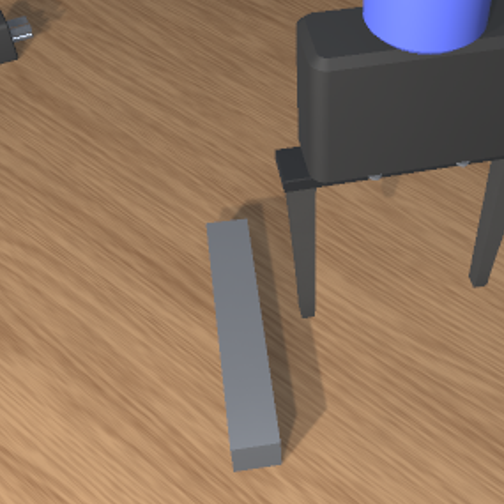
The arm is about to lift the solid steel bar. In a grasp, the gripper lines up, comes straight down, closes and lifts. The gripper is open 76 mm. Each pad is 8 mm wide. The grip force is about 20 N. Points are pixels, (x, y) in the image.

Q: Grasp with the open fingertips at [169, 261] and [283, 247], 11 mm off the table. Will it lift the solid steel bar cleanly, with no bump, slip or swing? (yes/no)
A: no
